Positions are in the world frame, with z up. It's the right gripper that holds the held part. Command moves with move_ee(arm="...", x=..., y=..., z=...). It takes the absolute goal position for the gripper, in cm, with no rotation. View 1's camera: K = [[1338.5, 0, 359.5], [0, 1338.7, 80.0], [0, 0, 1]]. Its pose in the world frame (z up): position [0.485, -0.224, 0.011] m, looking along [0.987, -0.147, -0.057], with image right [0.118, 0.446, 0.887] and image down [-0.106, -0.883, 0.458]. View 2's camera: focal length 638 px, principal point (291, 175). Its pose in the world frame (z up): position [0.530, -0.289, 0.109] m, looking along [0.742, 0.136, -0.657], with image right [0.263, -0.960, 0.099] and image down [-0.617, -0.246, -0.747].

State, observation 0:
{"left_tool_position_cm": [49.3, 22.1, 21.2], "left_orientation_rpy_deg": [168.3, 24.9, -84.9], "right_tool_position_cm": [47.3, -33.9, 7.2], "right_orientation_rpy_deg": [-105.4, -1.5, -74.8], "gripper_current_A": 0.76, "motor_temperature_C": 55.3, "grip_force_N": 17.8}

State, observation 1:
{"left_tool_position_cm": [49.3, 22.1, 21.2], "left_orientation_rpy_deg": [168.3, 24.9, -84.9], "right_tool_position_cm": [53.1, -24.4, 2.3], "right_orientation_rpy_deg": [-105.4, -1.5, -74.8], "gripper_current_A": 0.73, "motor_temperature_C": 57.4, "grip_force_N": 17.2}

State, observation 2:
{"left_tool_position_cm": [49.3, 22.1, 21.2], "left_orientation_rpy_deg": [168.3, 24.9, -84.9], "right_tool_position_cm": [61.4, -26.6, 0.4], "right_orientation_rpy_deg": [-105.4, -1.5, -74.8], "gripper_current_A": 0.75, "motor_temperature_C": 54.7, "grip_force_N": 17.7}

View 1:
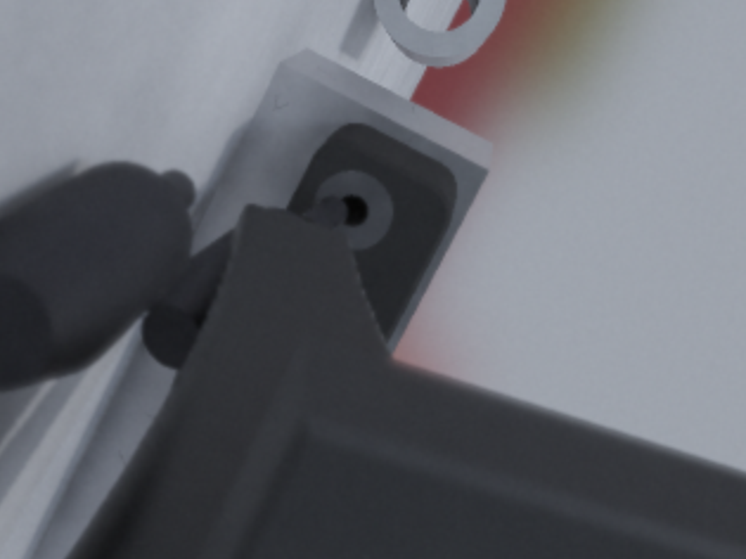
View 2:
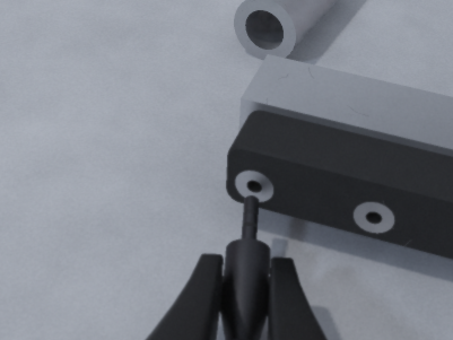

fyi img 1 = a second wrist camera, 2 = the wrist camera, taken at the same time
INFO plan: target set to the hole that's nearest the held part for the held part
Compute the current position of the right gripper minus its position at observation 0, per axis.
[14.1, 7.3, -6.8]

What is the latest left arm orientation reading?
[168.3, 24.9, -84.9]

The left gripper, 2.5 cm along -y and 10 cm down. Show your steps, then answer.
Now at [49.3, 22.1, 21.2]
Move by [0.0, -2.5, -10.0]
x: 49.3 + 0.0 = 49.3
y: 22.1 - 2.5 = 19.6
z: 21.2 - 10.0 = 11.2
=> move_ee(arm="left", x=49.3, y=19.6, z=11.2)

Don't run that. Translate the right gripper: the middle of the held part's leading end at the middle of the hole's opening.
move_ee(arm="right", x=61.6, y=-26.6, z=0.6)
